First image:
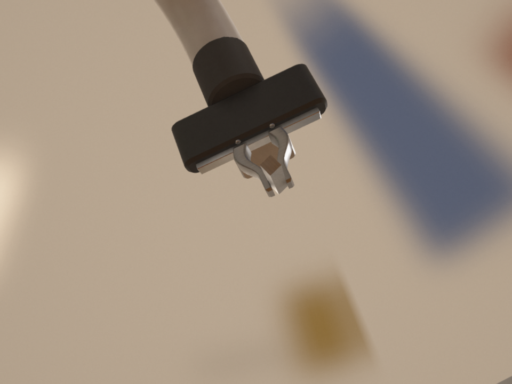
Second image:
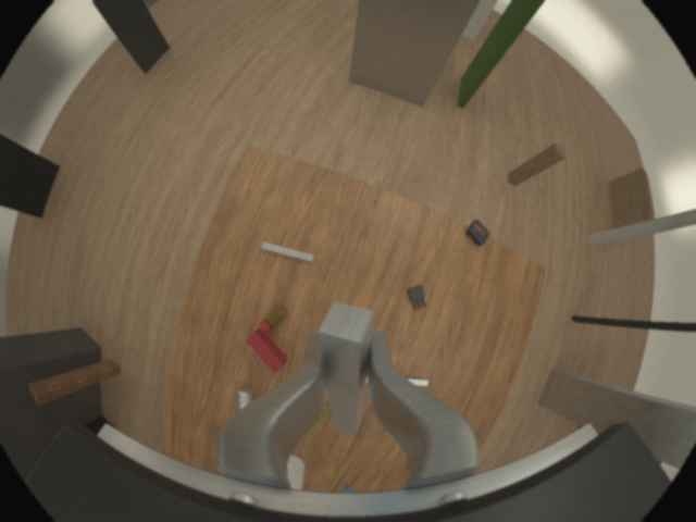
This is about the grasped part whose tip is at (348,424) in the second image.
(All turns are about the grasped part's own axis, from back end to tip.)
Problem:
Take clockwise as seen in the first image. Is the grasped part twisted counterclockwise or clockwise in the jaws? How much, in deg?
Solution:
20 deg counterclockwise

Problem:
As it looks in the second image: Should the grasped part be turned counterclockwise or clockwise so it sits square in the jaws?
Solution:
counterclockwise
